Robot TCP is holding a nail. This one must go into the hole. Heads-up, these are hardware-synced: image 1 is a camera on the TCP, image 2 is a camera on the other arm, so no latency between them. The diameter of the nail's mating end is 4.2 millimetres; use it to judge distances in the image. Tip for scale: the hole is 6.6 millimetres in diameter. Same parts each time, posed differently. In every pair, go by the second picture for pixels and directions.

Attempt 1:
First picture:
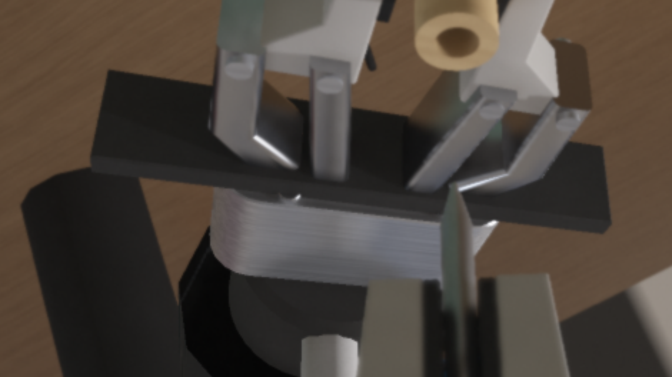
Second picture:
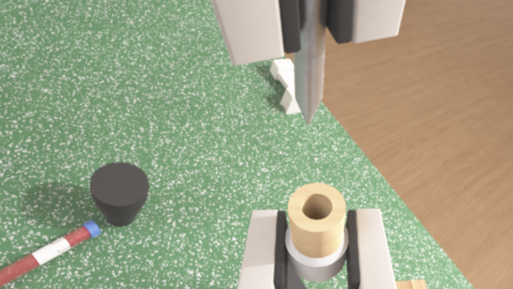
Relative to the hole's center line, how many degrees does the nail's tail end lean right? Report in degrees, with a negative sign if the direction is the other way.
1
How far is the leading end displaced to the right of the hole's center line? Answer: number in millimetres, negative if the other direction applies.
-1
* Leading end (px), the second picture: (308, 123)
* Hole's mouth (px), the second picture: (316, 206)

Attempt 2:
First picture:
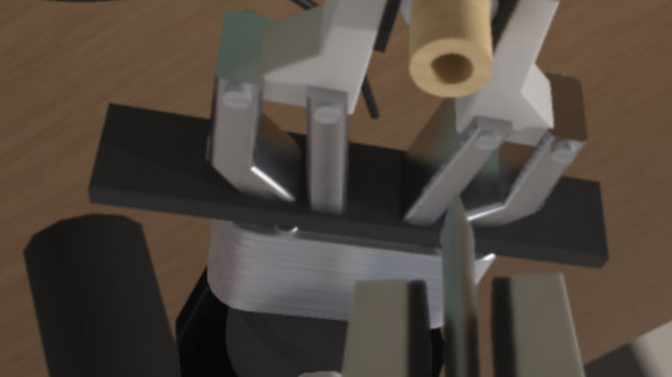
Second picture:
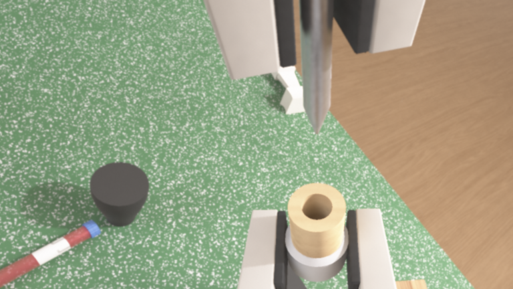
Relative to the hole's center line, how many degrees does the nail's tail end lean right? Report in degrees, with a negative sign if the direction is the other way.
0
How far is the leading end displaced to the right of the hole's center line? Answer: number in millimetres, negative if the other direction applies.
0
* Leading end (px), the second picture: (316, 132)
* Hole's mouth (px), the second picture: (316, 206)

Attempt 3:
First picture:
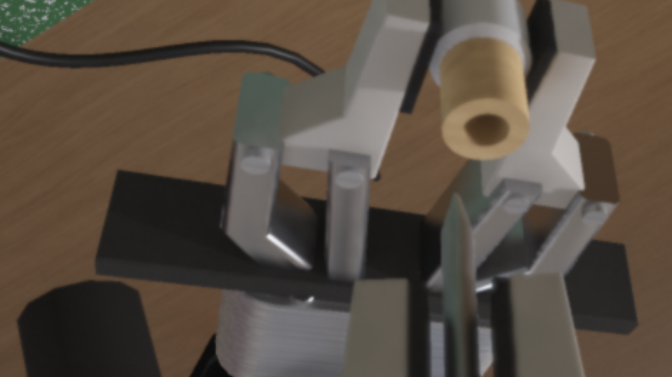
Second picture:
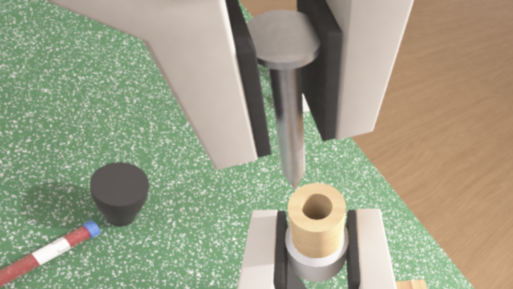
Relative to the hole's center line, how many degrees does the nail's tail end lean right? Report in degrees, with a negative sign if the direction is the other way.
0
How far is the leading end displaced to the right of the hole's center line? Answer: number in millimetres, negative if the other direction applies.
-4
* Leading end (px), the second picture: (294, 187)
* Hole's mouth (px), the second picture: (316, 206)
